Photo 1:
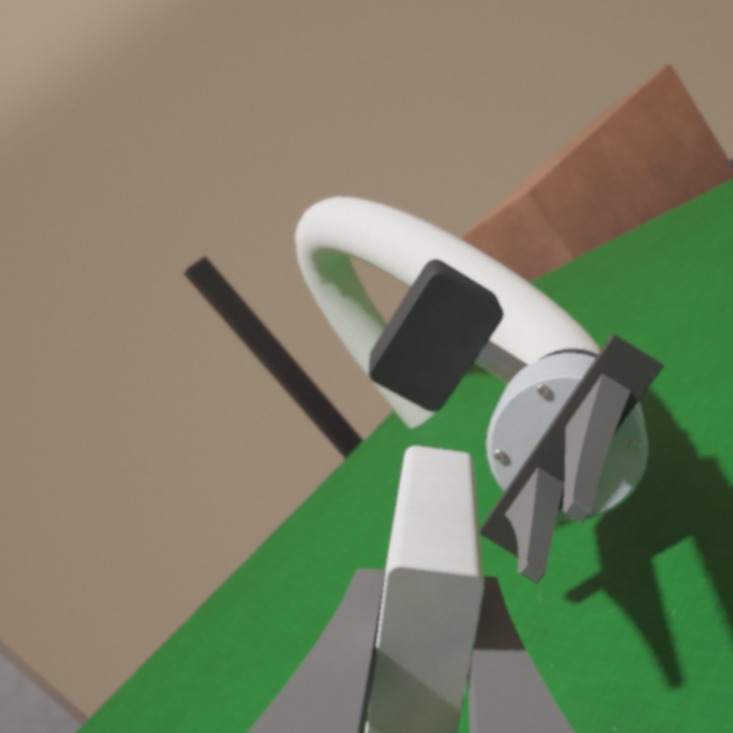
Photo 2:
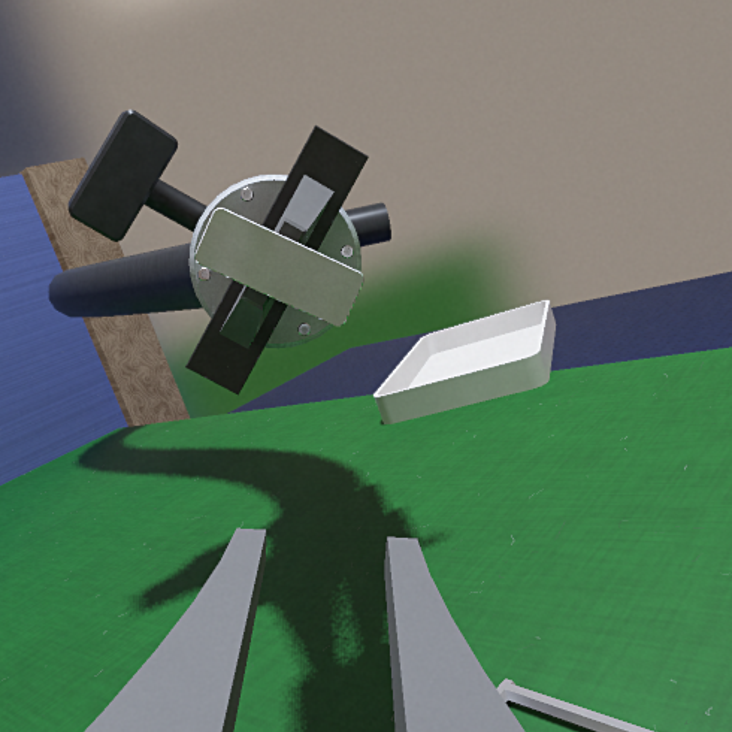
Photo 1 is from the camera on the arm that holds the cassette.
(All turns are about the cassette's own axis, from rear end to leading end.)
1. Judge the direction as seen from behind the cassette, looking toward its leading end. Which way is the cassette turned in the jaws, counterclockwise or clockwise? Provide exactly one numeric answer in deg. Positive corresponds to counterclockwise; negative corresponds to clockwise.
-4
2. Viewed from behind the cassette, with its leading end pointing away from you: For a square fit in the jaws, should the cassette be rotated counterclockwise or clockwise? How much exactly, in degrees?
4 degrees counterclockwise
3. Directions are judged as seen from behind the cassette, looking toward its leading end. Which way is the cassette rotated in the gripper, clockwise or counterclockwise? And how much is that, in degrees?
4 degrees clockwise
